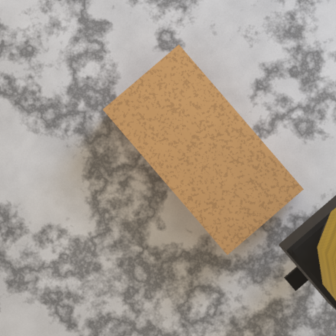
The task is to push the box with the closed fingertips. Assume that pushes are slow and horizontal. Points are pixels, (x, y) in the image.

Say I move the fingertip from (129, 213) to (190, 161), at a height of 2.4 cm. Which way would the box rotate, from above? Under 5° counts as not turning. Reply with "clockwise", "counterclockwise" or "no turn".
no turn
